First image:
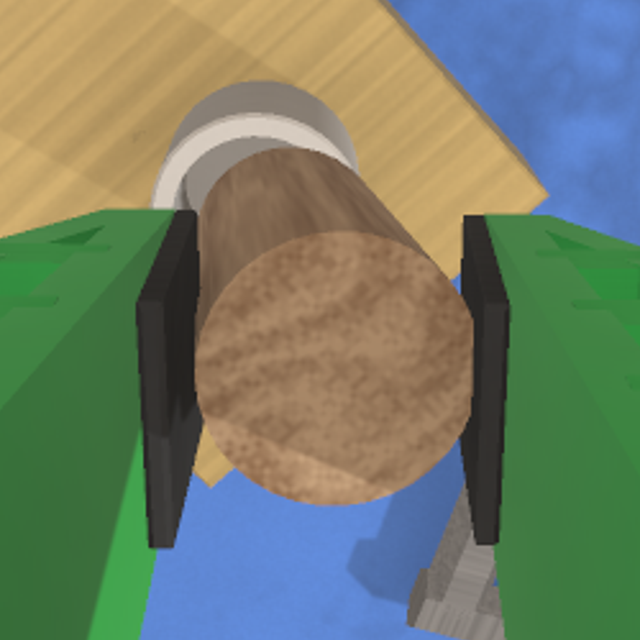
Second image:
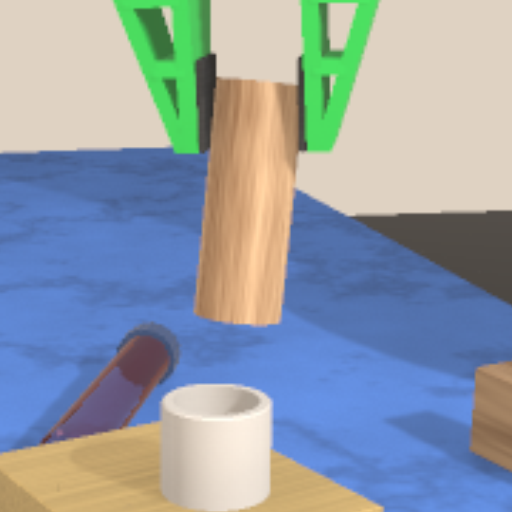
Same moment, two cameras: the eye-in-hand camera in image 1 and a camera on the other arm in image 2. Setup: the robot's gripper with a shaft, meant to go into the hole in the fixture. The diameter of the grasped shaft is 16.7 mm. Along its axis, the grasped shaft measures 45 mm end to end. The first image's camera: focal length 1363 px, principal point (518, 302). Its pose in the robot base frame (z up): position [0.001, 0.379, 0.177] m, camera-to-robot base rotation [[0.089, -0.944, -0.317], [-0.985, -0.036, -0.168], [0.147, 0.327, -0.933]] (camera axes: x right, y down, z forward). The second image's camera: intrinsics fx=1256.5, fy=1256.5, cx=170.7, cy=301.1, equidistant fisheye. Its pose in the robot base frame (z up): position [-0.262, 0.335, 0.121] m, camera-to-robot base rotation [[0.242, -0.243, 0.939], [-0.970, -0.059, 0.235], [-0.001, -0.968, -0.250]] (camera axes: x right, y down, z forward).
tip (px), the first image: (291, 239)
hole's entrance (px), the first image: (258, 218)
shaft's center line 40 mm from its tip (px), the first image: (333, 351)
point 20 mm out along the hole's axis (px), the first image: (251, 280)
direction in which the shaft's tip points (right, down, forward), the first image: [-0.22, -0.22, 0.95]
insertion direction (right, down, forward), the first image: [-0.15, -0.33, 0.93]
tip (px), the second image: (237, 316)
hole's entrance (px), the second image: (216, 400)
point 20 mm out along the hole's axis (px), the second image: (217, 299)
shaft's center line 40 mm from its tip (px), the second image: (258, 106)
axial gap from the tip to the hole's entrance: 16 mm
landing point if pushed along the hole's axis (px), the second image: (236, 396)
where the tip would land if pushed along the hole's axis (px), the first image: (292, 194)
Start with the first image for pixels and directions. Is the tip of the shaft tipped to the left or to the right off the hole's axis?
left
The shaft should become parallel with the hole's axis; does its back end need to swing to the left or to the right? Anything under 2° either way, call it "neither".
left
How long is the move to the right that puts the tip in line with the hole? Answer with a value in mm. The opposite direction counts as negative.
-3
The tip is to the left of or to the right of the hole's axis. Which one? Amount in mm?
right, 3 mm
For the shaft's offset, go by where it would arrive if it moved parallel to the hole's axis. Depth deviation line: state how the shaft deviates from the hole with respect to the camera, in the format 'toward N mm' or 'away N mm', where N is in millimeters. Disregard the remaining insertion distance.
toward 3 mm
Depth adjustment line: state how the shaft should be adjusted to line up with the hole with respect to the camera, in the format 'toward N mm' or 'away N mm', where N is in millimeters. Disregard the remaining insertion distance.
away 3 mm
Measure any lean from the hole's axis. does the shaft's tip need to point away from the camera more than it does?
no
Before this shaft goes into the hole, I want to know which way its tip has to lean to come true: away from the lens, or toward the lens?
Toward the lens
